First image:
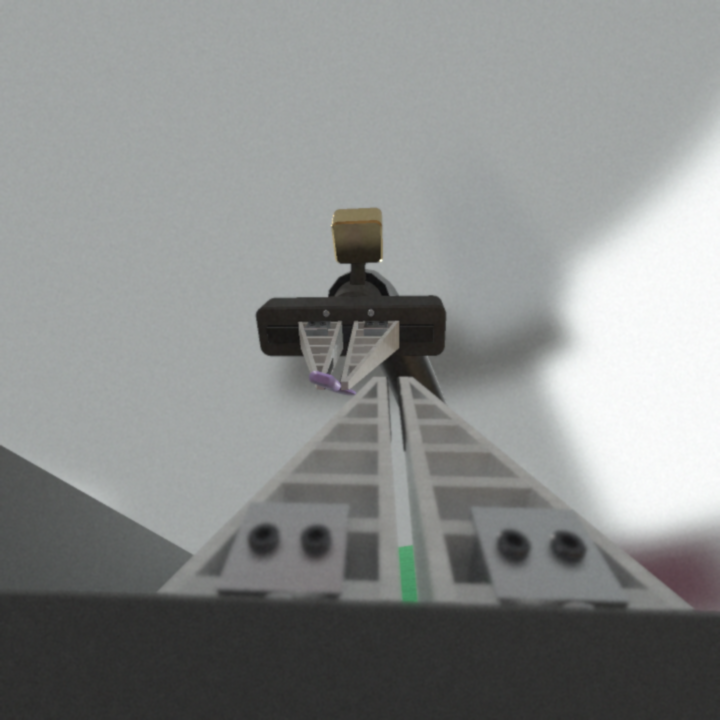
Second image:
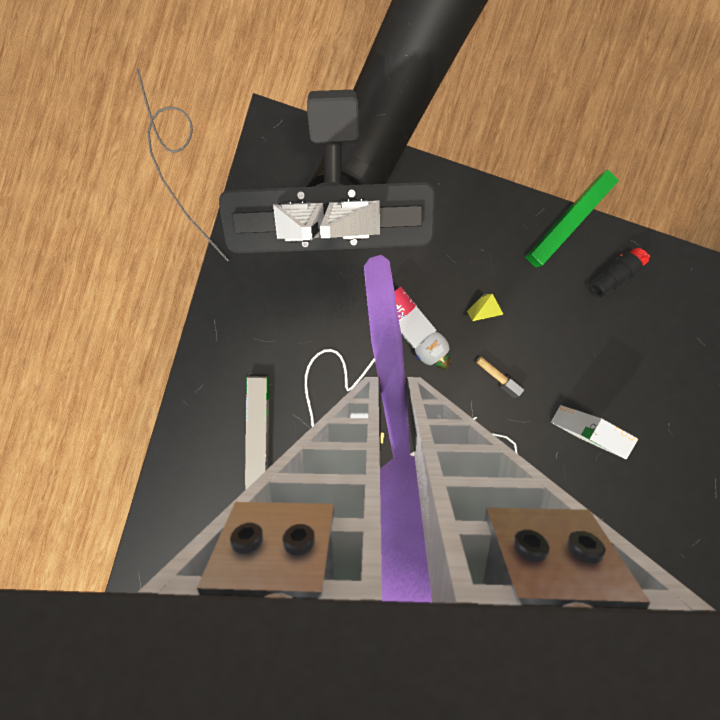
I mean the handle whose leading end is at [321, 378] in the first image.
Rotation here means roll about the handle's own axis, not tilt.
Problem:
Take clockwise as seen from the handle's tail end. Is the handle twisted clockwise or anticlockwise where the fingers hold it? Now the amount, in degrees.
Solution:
Anticlockwise, 16°

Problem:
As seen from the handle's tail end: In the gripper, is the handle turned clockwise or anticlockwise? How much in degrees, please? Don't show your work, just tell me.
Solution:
Anticlockwise, 16°

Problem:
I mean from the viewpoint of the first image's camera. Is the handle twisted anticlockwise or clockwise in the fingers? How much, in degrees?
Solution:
Clockwise, 16°
